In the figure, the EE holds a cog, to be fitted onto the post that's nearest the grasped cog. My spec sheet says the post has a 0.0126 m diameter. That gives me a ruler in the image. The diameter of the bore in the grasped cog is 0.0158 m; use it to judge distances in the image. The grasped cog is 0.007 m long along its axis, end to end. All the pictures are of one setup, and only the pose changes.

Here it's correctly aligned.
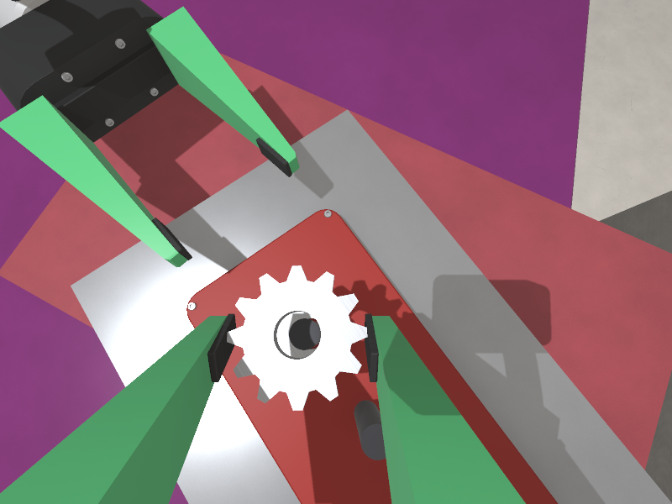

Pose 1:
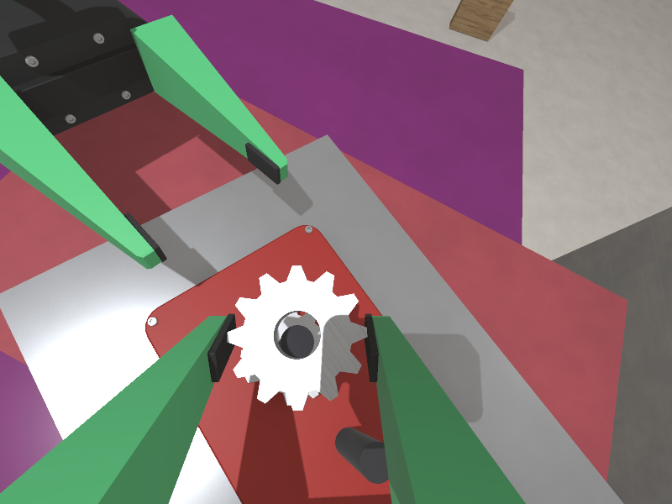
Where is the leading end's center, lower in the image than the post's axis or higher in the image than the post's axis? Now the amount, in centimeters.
0.2 cm higher
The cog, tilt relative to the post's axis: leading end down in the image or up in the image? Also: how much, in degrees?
8 degrees up
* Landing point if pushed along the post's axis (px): [297, 337]

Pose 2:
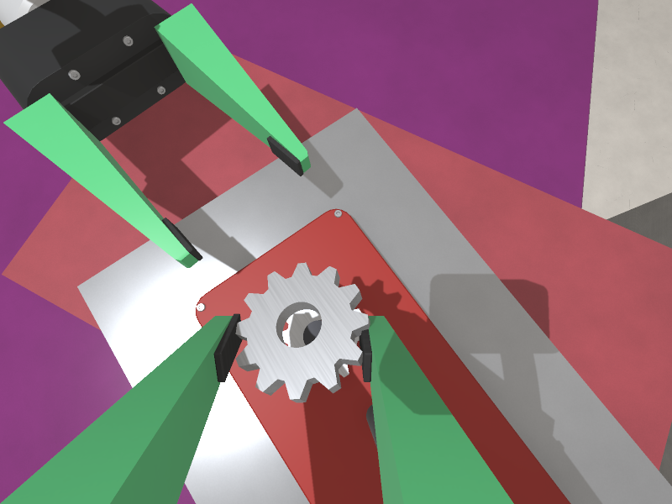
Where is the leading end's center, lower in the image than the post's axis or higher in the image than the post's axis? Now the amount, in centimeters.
0.2 cm higher
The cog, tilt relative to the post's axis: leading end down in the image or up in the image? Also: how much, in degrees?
18 degrees down
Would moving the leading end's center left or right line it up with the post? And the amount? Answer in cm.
0.4 cm right
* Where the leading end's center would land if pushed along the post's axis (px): [308, 330]

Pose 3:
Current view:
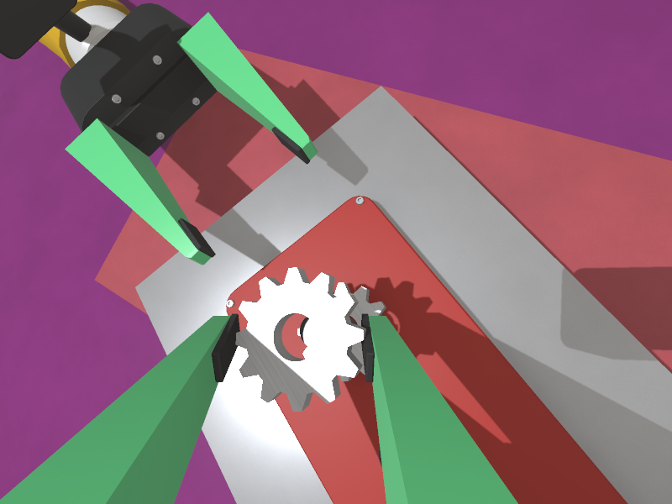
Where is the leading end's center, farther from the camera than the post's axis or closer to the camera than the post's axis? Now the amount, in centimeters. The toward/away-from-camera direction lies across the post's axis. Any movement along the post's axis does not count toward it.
0.2 cm farther
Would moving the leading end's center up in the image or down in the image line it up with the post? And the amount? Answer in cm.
0.2 cm up
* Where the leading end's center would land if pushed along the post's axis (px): [310, 334]

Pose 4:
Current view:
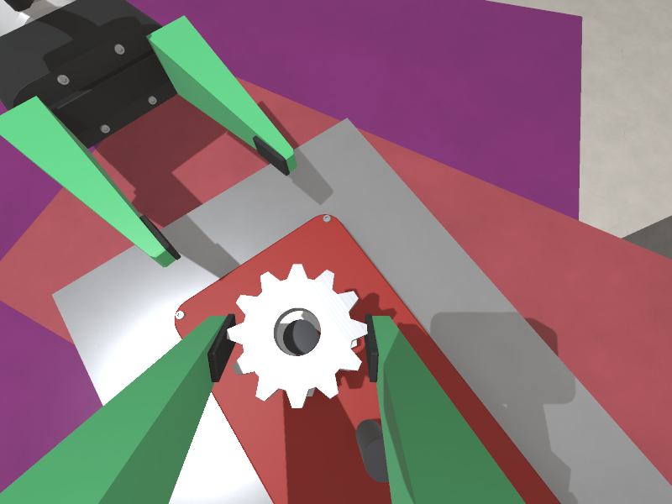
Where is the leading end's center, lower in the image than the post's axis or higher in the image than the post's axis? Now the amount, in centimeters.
0.1 cm higher
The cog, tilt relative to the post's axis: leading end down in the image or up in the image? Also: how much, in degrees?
0 degrees
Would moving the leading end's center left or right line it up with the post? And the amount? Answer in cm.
0.0 cm
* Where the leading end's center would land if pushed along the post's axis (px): [301, 335]

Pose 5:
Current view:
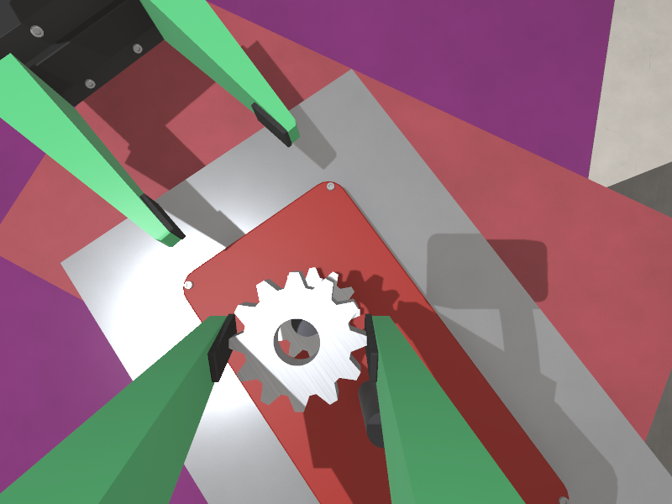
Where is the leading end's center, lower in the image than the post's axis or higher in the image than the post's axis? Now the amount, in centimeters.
0.5 cm lower
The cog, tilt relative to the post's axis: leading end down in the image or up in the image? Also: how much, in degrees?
8 degrees up
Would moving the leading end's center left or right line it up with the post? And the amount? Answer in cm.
0.2 cm right
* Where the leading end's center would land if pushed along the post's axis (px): [302, 333]
